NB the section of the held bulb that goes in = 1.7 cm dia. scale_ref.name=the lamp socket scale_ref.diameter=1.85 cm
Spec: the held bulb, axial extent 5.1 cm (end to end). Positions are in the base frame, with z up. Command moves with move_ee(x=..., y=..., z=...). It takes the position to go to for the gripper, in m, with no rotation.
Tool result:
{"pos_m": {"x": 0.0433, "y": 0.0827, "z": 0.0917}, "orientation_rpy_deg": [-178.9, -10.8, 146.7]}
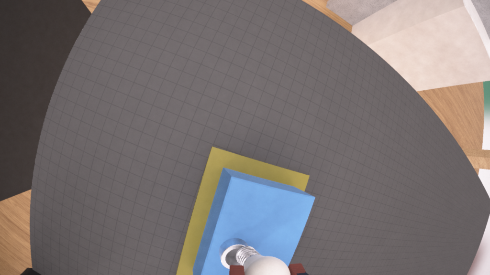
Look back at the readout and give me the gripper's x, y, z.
{"x": 0.0433, "y": 0.0827, "z": 0.0917}
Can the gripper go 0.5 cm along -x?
move_ee(x=0.0383, y=0.0827, z=0.0917)
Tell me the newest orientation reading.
[-178.9, -10.8, 146.7]
